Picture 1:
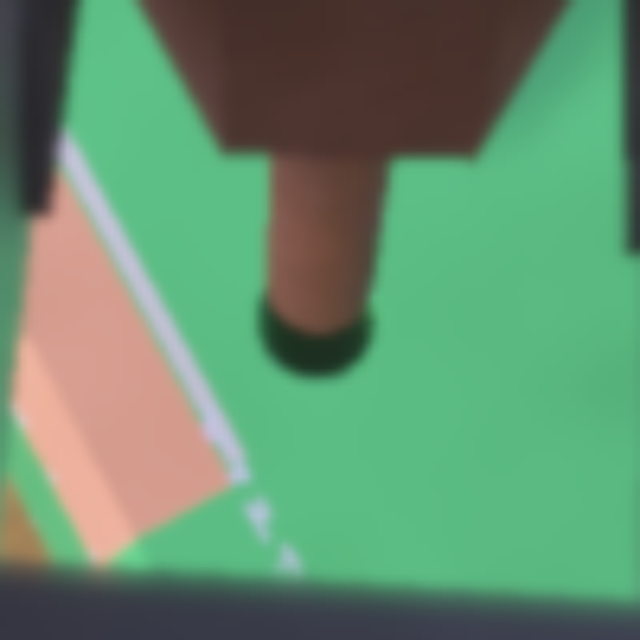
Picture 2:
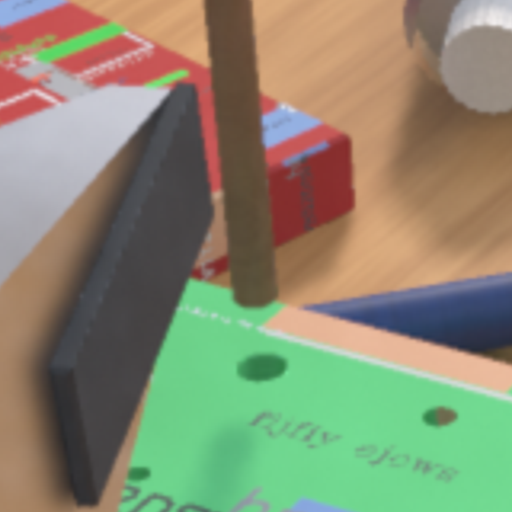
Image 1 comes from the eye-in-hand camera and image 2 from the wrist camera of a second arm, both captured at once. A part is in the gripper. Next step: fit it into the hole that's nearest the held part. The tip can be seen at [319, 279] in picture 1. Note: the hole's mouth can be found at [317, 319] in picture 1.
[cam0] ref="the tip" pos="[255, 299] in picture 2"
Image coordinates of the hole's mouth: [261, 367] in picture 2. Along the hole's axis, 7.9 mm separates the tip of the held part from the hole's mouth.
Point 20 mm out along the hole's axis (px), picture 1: [325, 199]
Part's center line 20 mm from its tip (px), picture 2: [238, 120]
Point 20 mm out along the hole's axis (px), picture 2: [246, 192]
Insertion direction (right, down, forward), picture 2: [-0.04, 0.88, 0.47]
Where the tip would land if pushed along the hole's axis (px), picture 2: [261, 366]
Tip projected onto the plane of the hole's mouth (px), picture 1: [317, 323]

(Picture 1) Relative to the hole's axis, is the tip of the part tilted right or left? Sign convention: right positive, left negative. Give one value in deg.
0

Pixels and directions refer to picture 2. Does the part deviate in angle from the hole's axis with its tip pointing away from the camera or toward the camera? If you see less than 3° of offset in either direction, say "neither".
neither

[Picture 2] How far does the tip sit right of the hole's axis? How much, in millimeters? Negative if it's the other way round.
0
